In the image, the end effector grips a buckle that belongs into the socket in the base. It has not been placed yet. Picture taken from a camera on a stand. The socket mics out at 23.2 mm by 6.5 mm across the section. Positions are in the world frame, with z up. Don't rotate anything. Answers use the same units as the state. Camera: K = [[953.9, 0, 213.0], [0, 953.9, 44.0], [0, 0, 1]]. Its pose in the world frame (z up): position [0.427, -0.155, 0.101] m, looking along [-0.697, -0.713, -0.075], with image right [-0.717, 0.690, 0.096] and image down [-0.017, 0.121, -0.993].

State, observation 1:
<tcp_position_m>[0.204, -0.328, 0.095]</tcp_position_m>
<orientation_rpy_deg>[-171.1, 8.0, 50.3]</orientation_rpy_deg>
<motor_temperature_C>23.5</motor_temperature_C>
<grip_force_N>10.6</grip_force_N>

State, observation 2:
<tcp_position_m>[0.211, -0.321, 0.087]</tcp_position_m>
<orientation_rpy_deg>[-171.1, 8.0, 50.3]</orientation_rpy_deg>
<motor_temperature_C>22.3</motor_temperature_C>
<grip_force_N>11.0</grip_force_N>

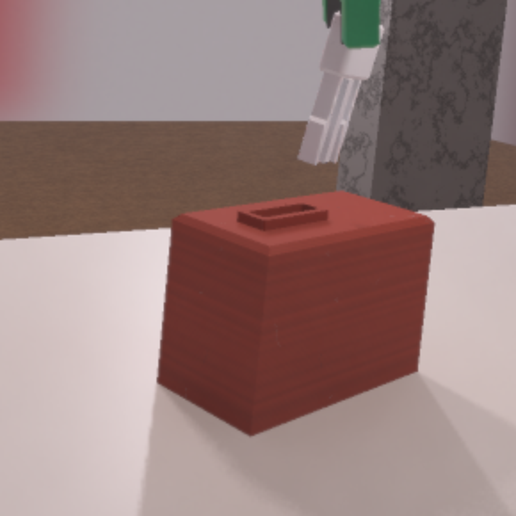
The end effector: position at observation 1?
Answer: [0.204, -0.328, 0.095]

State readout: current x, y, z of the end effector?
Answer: [0.211, -0.321, 0.087]

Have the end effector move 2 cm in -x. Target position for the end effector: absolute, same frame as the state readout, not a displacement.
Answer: [0.191, -0.321, 0.087]
